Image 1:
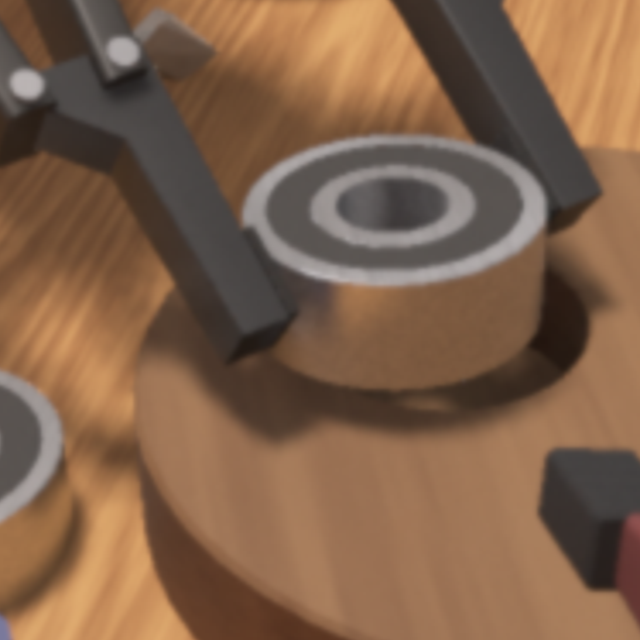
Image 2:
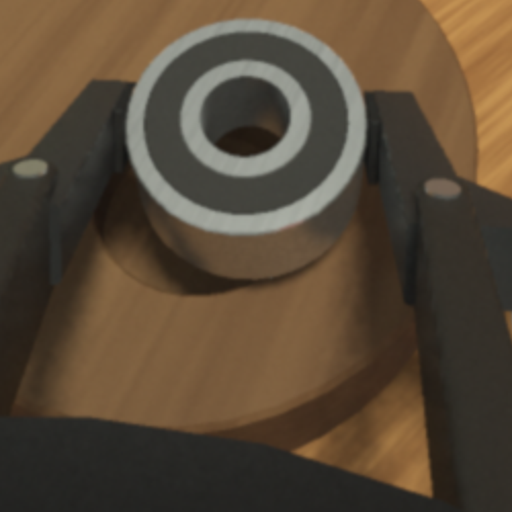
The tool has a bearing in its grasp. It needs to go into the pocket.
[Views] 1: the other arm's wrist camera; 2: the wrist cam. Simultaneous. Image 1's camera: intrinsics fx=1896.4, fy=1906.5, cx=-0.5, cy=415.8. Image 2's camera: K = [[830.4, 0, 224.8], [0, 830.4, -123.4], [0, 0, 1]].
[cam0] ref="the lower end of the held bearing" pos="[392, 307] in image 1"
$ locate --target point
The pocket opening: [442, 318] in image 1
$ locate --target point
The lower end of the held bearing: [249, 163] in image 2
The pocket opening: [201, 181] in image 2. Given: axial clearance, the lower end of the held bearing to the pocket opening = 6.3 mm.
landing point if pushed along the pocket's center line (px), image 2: [250, 181]
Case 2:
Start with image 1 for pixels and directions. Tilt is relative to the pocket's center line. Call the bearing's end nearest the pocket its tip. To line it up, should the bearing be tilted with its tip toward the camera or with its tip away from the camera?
Tilt it 3° with its tip away from the camera.
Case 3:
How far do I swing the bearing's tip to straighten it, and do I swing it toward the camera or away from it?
3°, away from the camera
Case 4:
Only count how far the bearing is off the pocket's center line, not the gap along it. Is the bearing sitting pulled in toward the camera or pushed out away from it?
Pulled in toward the camera, 6 mm.
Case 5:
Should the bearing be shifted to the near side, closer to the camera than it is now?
No
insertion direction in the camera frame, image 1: [0.11, 0.78, 0.62]
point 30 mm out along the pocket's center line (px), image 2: [191, 87]
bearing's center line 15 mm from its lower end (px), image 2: [245, 121]
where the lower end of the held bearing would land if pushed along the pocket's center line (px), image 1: [391, 341]
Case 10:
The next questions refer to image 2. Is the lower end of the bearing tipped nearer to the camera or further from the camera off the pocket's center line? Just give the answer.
further
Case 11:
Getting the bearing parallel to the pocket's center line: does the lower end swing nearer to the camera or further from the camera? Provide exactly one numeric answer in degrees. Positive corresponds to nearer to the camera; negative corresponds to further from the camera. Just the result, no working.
3
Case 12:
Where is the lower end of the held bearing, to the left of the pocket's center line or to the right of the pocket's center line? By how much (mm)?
right, 9 mm
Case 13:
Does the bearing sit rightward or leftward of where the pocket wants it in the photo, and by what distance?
Rightward, 9 mm
